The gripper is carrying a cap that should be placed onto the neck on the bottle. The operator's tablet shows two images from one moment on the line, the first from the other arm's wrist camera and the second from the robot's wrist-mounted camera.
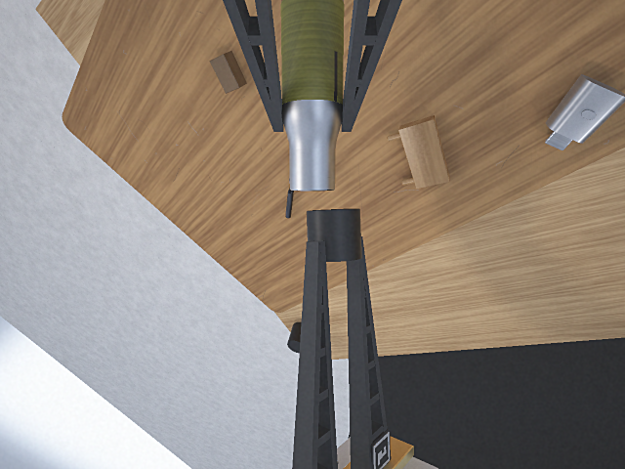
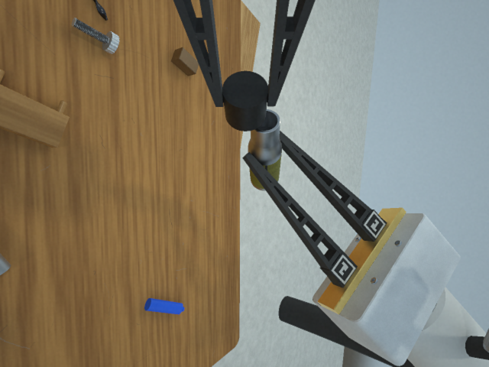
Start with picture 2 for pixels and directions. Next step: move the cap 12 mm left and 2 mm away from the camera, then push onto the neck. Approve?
No. That move goes the wrong way. Swing the cap's tail end 3° left and 6° away from the camera, pivoting on its leading end. Move the cap 12 mm right and 2 mm away from the camera. Then guide it straight on.
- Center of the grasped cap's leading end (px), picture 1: (333, 209)
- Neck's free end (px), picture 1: (312, 190)
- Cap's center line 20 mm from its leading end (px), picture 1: (334, 254)
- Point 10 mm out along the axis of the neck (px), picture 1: (312, 213)
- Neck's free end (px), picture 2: (265, 120)
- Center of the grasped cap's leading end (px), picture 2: (245, 114)
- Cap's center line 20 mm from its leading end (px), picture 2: (245, 91)
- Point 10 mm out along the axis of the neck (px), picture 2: (265, 109)
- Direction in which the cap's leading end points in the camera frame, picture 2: [0.01, 0.37, 0.93]
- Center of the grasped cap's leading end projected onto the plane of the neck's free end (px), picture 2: (246, 123)
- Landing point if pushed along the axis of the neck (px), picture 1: (333, 189)
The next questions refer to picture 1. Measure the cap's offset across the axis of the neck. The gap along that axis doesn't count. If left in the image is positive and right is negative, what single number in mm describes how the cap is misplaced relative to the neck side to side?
-9 mm
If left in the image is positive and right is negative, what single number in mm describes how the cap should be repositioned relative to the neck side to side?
+9 mm
